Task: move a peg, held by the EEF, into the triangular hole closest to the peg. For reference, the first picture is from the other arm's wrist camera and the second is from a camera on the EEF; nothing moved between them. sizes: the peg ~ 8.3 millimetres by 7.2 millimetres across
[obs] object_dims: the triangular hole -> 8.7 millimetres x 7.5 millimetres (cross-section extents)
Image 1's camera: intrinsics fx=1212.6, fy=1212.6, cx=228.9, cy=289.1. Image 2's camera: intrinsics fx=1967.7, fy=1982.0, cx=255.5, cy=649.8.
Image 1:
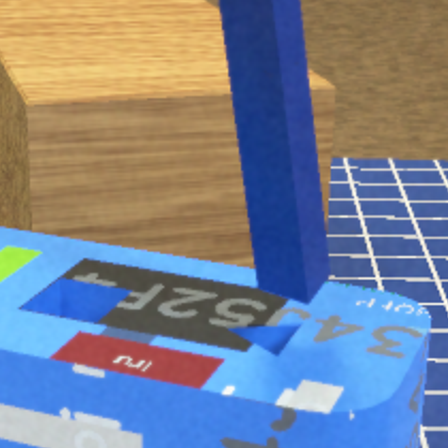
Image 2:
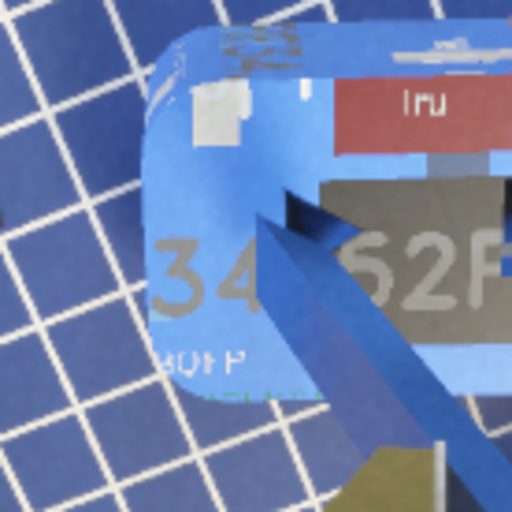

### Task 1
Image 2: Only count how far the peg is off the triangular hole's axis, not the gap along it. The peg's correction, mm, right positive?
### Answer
3 mm
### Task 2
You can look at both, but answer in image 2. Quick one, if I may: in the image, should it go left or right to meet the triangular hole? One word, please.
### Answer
right
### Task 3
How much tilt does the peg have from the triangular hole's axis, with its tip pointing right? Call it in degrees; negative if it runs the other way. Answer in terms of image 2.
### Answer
-9
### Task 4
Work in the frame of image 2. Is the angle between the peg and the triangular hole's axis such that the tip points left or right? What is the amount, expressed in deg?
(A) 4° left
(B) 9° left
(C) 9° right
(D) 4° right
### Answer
B
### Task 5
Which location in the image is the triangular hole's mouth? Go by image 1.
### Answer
(268, 334)
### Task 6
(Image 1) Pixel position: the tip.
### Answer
(299, 291)
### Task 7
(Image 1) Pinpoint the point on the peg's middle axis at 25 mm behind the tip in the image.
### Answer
(271, 63)
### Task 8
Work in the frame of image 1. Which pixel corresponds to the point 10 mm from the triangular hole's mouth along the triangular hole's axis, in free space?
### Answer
(271, 251)
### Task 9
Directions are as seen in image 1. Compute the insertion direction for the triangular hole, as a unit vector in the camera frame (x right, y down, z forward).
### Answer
[-0.02, 0.91, 0.40]
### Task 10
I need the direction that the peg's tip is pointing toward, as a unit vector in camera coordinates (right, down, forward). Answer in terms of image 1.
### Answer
[0.13, 0.92, 0.36]
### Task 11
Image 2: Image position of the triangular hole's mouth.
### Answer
(311, 233)
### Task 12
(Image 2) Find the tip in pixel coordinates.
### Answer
(280, 253)
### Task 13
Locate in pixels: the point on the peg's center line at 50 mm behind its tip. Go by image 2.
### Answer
(417, 434)
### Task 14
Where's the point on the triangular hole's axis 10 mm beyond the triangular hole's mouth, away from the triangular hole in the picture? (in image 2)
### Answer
(317, 264)
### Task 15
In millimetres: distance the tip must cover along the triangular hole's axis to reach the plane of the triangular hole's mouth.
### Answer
6 mm
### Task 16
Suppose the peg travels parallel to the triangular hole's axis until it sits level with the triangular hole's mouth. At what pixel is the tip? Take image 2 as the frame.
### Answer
(277, 235)
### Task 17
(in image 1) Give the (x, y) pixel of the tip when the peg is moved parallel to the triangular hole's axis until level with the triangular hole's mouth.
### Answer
(296, 339)
